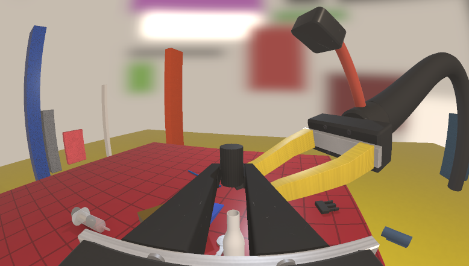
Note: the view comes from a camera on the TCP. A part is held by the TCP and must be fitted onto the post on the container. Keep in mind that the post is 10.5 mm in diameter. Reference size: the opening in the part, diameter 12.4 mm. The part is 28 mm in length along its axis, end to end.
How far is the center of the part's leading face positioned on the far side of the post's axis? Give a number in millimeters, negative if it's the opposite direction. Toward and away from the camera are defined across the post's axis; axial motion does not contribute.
-0.6
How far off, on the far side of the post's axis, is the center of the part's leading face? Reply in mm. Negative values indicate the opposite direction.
-0.6
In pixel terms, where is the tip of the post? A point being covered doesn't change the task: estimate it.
[233, 213]
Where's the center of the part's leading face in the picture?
[231, 182]
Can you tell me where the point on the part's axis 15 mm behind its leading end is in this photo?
[231, 163]
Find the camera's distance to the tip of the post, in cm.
15.6 cm
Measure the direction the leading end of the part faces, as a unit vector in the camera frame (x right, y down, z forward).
[0.00, 0.99, 0.15]
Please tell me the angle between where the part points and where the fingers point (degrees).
90
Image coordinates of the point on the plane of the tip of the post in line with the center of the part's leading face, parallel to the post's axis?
[232, 213]
